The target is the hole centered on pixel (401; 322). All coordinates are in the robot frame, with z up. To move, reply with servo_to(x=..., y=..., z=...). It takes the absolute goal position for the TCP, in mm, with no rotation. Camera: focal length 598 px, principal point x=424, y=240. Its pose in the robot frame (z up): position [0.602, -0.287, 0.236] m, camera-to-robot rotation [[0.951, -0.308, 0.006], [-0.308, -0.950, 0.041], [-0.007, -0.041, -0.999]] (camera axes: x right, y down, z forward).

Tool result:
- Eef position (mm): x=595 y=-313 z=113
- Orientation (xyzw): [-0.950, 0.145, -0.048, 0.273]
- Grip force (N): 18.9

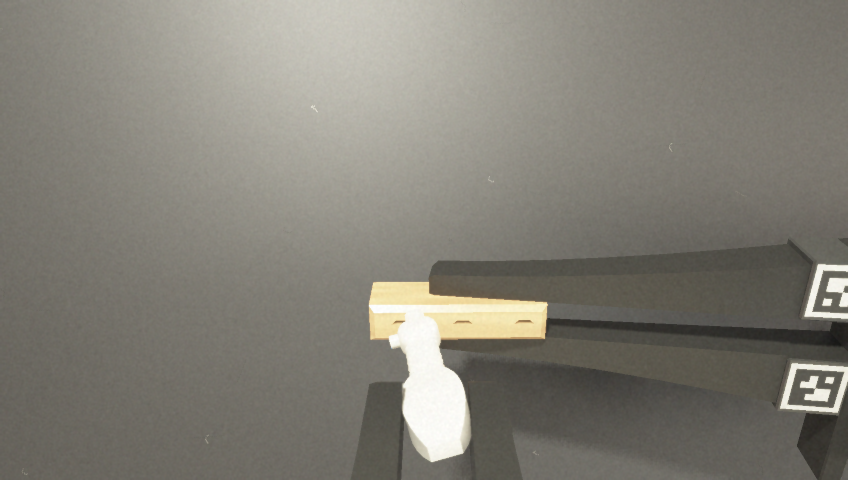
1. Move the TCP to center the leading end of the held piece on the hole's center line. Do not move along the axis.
servo_to(x=590, y=-317, z=111)
